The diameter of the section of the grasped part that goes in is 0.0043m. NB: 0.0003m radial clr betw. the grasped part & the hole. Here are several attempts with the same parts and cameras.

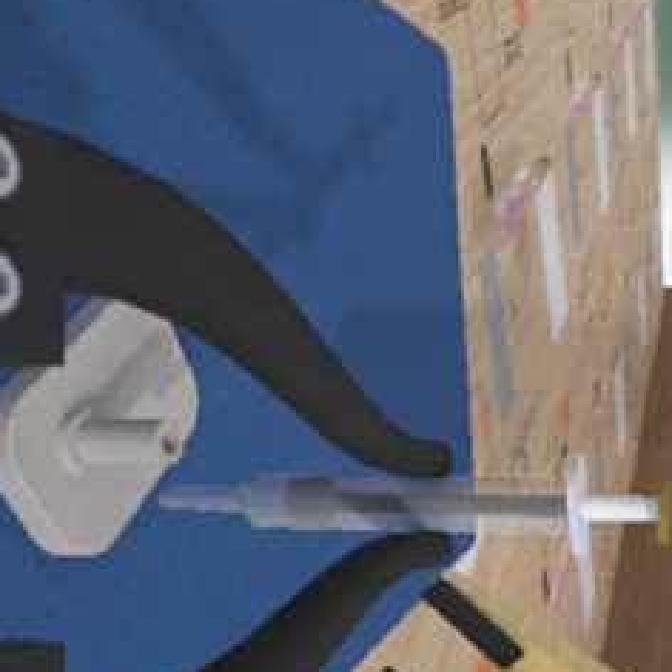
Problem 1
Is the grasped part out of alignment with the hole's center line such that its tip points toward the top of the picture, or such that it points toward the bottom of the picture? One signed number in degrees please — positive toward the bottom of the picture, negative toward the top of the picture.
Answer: -1

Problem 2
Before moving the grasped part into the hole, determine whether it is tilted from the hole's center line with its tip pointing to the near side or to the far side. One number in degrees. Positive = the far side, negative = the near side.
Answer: -1

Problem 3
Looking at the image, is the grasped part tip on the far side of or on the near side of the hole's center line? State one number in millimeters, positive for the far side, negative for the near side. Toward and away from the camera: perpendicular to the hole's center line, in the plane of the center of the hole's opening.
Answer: -2.9

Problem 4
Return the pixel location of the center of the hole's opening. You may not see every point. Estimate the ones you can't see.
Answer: [169, 442]

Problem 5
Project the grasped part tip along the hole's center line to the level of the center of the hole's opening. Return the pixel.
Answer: [161, 498]

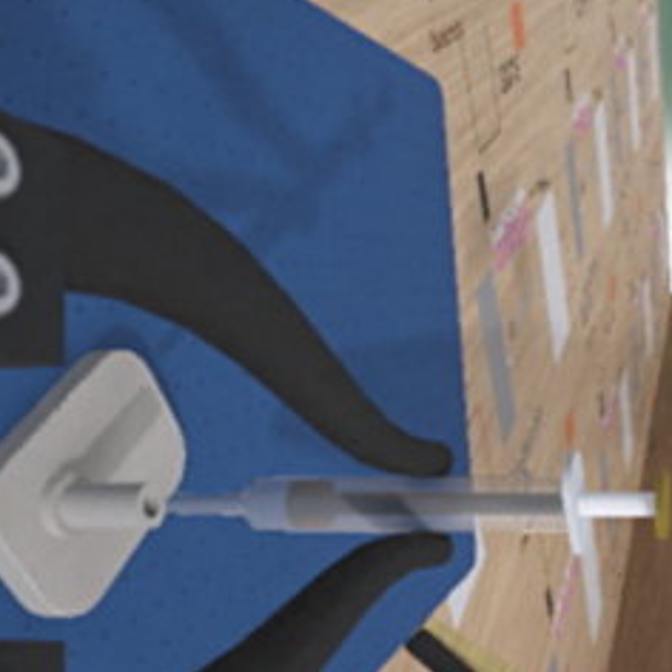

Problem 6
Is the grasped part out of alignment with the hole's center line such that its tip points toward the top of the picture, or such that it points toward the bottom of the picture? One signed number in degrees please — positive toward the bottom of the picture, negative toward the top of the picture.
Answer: 0

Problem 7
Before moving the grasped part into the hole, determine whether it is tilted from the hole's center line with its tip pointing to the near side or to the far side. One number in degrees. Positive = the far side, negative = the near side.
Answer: 0

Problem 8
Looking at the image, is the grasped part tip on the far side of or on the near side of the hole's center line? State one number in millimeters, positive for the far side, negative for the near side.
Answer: -3.5

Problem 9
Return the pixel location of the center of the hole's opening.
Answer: [151, 505]

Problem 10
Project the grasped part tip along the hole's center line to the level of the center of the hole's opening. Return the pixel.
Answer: [139, 503]

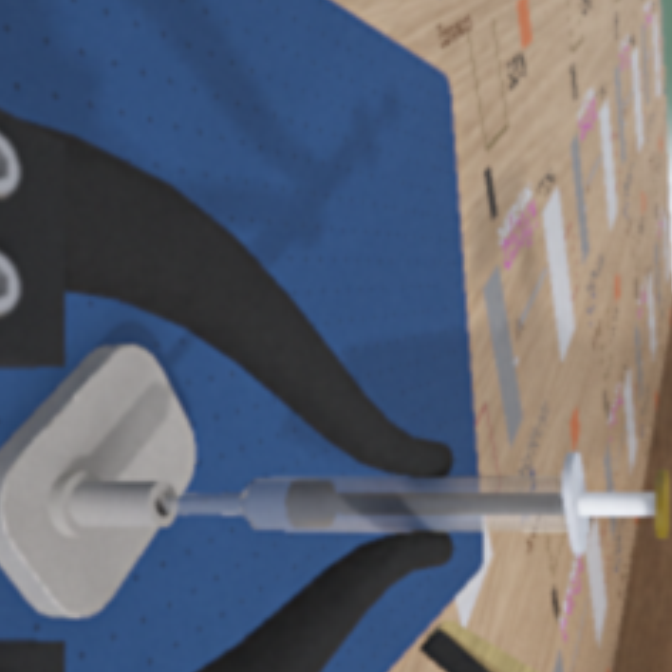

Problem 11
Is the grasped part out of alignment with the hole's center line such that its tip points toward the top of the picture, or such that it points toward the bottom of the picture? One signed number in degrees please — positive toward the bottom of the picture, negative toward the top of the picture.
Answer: 0

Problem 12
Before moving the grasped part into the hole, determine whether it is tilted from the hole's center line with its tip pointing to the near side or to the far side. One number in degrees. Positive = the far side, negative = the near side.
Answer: 0

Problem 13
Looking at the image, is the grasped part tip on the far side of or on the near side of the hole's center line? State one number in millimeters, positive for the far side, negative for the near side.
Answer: 0.0

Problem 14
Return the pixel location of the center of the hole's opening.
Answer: [163, 503]

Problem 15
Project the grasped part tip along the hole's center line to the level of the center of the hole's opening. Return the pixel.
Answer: [163, 503]

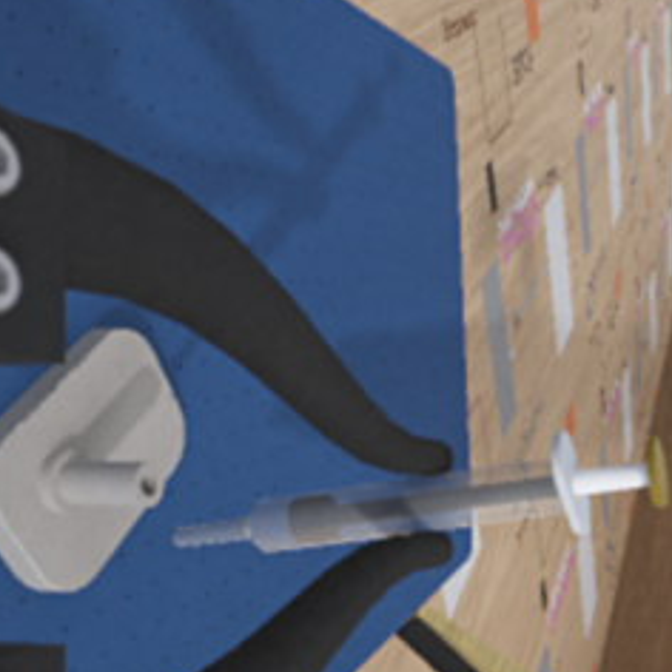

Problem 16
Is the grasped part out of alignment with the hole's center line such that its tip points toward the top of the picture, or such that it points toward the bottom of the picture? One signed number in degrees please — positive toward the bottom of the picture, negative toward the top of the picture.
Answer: +9

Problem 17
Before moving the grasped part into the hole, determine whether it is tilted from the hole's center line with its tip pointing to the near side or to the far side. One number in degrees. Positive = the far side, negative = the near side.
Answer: +3

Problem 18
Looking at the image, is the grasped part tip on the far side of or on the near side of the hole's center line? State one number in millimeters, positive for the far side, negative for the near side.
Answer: -1.3

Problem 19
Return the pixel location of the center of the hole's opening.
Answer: [149, 484]

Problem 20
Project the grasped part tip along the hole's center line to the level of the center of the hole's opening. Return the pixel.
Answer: [142, 536]

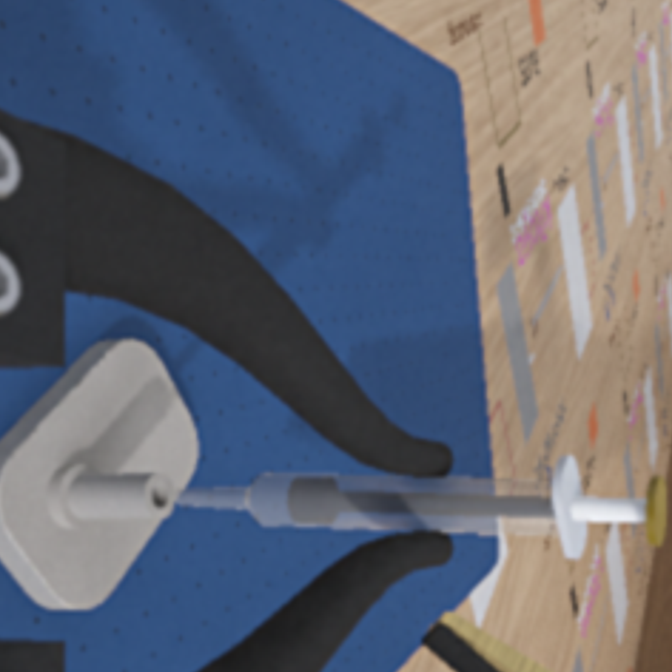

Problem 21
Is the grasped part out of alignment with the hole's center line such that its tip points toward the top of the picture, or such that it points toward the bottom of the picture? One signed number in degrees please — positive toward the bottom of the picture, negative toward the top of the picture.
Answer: -2

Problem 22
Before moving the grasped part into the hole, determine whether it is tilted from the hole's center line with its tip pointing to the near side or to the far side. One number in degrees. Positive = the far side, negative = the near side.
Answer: +3

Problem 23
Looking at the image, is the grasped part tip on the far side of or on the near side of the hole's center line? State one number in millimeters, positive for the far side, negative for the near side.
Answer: +4.1

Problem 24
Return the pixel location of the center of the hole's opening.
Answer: [160, 496]

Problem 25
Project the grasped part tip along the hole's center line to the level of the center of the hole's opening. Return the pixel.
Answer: [173, 496]

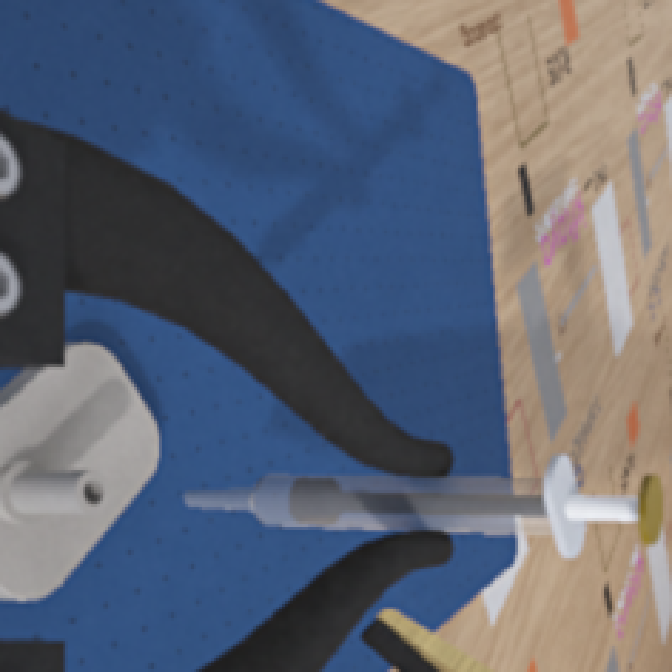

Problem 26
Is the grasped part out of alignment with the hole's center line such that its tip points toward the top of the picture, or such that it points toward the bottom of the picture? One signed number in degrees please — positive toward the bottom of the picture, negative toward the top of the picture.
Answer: -1

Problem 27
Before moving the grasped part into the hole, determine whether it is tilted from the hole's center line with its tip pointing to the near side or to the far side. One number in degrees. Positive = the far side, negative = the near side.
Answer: +1

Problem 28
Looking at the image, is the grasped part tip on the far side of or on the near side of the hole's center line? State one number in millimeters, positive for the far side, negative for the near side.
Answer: +5.0

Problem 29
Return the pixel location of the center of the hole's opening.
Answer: [93, 492]

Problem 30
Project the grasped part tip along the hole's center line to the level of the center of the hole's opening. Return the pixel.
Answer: [113, 498]

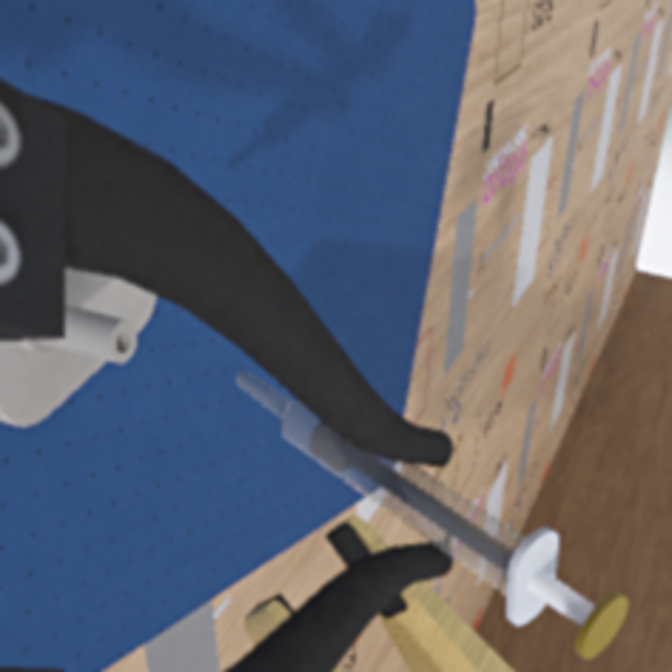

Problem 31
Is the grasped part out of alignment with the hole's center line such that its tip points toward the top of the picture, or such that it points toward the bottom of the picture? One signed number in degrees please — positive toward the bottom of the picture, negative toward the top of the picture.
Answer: -15

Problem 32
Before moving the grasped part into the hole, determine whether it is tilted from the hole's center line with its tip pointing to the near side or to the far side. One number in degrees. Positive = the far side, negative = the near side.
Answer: +22

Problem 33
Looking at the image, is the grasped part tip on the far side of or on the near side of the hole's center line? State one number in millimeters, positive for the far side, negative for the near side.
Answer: +4.0

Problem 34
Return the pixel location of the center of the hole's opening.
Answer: [123, 341]

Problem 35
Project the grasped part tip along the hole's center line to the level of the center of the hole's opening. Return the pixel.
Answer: [133, 350]

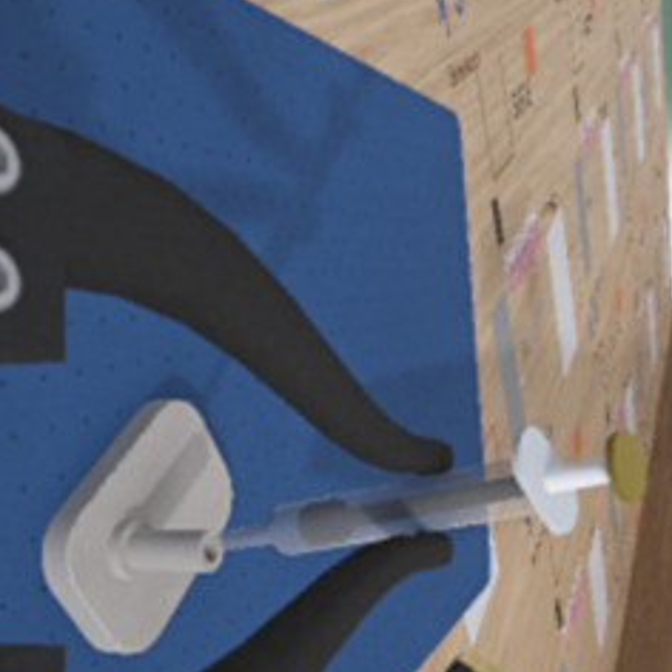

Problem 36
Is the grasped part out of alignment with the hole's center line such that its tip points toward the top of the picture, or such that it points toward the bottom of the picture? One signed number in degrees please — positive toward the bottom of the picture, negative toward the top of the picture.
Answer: +8

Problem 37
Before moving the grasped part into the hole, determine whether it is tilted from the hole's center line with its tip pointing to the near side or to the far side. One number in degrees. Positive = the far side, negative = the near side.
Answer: +18

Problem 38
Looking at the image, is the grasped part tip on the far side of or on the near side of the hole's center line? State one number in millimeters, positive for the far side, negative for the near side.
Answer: -1.8

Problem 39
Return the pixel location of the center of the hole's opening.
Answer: [211, 551]

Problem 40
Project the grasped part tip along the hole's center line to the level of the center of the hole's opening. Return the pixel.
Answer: [206, 541]
